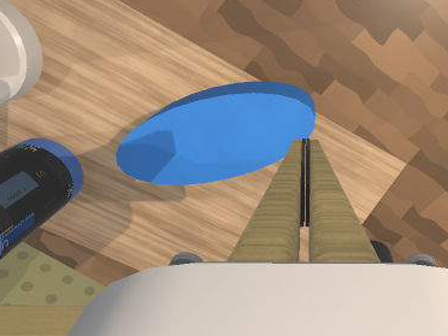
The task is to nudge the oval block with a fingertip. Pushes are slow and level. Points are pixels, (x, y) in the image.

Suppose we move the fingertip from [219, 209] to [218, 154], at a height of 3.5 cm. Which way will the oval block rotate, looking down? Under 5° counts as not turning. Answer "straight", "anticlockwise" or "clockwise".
straight
